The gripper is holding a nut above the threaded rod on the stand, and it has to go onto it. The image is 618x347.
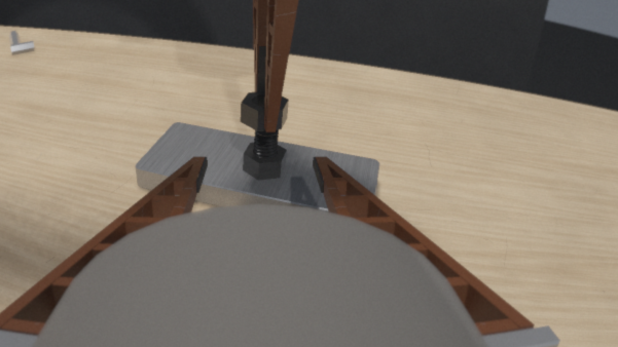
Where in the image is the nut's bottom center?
[263, 120]
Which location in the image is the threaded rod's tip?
[266, 129]
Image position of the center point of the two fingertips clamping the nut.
[264, 114]
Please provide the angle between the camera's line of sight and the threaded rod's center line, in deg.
60.4 degrees
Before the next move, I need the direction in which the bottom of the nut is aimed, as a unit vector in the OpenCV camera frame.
[-0.05, 0.87, 0.50]
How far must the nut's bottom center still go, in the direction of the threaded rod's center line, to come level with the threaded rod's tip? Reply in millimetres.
8.6 mm
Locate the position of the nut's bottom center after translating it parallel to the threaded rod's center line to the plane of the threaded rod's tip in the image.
[262, 136]
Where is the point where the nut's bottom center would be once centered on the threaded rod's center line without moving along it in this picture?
[267, 113]
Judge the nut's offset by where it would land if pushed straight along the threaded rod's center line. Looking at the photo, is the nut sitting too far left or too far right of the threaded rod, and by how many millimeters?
Too far left, 1.6 mm
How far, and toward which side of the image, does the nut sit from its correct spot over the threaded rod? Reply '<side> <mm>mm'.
left 1.6mm
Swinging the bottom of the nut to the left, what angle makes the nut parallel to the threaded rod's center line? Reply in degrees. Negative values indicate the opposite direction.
-0.2
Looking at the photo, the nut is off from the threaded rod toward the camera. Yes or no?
Yes
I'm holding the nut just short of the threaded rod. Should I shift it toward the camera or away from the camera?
I should shift it away from the camera.
